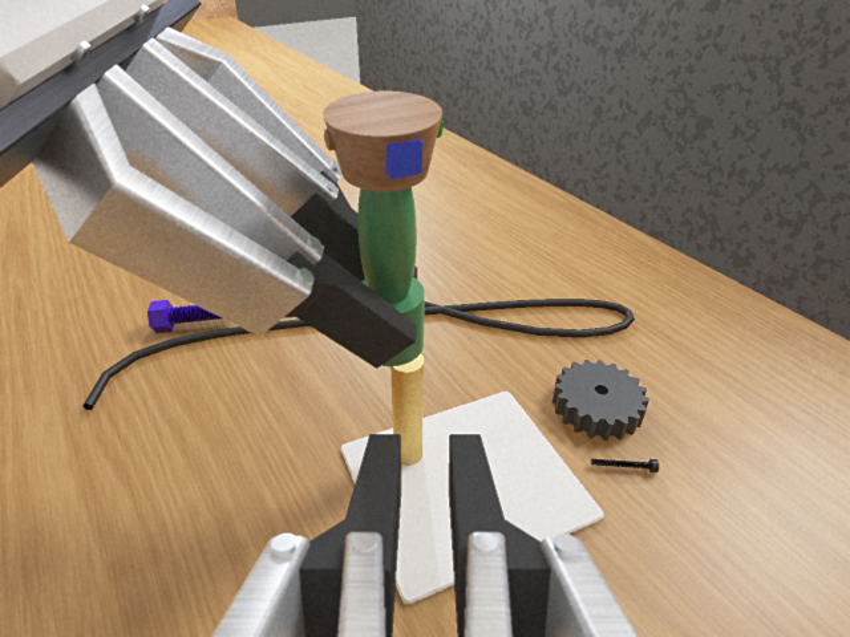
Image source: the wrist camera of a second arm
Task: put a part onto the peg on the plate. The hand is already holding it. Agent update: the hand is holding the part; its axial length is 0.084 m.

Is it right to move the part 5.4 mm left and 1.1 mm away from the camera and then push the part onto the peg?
Not yet. That move goes the wrong way. Swing the part's rear end 3° away from the camera, pivoting on its lower end. Shift the part 5.4 mm right and 1.1 mm away from the camera. Then push it straight on.
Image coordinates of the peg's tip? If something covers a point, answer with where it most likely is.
[407, 360]
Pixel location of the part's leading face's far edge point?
[391, 323]
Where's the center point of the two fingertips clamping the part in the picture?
[398, 315]
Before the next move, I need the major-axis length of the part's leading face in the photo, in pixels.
64 px
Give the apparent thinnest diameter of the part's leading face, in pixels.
44 px
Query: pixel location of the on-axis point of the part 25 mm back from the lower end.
[389, 289]
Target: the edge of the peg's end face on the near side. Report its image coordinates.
[407, 372]
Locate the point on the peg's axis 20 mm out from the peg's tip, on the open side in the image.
[406, 318]
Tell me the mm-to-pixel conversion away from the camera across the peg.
1.8
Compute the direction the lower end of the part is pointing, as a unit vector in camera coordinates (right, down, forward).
[-0.01, 0.76, 0.65]
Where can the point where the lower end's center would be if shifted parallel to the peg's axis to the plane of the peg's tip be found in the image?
[392, 362]
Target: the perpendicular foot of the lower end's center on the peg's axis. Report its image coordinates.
[406, 342]
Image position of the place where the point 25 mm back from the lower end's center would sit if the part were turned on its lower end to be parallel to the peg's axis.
[390, 287]
